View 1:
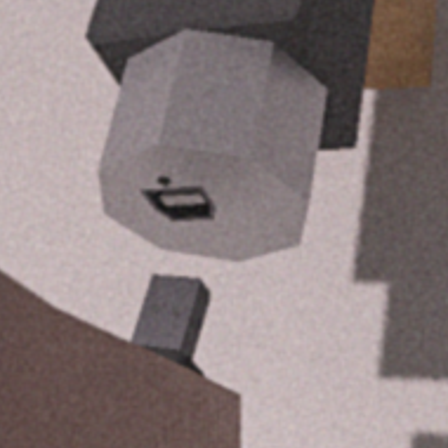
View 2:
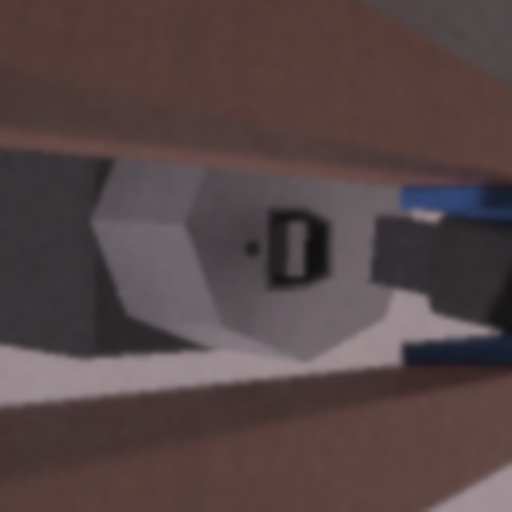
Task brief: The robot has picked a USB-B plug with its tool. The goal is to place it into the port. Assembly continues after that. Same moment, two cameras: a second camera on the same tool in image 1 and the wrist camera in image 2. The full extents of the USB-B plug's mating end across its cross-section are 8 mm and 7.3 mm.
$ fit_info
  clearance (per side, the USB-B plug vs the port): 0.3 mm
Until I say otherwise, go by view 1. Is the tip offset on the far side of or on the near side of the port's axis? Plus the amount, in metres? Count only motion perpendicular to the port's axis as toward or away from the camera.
0.005 m to the far side

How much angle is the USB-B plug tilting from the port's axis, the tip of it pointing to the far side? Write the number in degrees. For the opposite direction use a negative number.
-2.4
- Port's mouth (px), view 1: (182, 204)
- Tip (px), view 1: (185, 286)
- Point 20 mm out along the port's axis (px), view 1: (156, 326)
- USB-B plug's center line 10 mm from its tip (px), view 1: (166, 347)
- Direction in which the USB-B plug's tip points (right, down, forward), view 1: [0.25, -0.93, 0.26]
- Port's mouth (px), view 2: (300, 248)
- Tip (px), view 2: (395, 248)
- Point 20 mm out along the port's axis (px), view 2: (408, 255)
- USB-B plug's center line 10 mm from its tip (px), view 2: (451, 260)
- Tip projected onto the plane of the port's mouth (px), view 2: (339, 245)
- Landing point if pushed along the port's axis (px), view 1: (198, 224)
